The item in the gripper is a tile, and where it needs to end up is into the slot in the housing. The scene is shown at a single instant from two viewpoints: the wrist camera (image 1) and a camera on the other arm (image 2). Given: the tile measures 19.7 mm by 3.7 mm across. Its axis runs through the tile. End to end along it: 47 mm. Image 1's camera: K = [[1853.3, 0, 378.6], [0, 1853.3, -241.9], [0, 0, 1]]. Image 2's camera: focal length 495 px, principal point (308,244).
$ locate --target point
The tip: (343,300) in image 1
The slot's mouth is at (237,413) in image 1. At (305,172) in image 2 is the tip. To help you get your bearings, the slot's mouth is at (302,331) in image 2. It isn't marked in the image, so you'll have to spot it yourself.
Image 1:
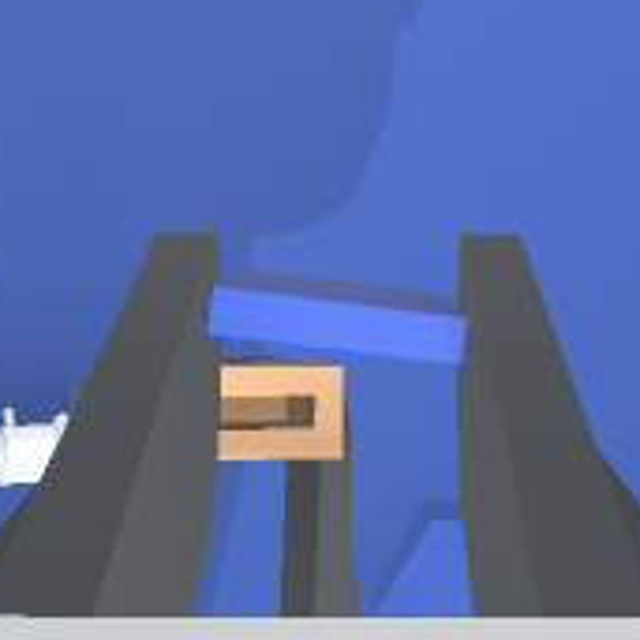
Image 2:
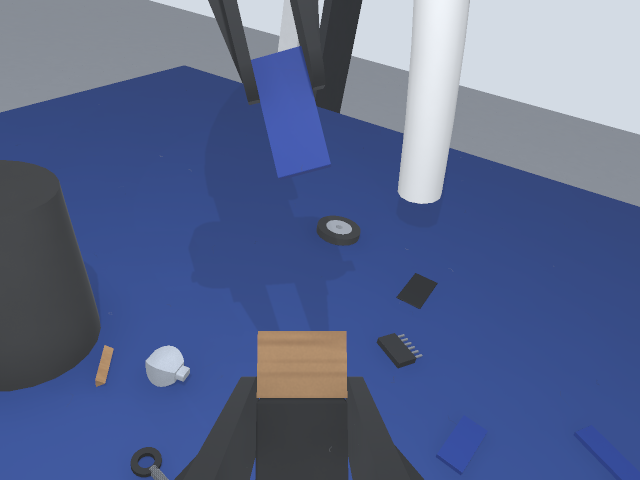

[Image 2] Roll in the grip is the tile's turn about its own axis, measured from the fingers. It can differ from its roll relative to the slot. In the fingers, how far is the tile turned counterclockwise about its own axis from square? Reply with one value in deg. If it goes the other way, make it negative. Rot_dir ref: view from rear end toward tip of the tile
-7

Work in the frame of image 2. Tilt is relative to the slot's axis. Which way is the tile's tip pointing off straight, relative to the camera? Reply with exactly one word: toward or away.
away

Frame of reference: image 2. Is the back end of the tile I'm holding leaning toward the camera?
Yes.

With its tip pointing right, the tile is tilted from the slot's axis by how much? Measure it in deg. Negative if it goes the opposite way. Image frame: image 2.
13

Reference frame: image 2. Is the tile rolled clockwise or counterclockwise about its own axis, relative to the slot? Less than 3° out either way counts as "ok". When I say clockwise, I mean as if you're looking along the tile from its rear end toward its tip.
clockwise

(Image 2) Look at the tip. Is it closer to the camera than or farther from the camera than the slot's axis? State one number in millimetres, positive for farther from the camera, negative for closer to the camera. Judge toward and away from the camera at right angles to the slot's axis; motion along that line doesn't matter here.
13.5

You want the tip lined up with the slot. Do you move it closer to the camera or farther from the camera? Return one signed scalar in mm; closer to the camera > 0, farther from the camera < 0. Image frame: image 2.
13.5
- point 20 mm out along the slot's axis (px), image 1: (266,422)
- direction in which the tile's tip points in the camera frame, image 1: [-0.01, 0.24, 0.97]
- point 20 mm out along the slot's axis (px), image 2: (302,268)
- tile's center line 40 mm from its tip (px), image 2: (280,71)
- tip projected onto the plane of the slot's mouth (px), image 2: (304,331)
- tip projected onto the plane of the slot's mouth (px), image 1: (245,301)

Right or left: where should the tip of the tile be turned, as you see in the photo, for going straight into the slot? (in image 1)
left

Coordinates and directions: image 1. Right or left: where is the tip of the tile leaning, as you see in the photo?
right
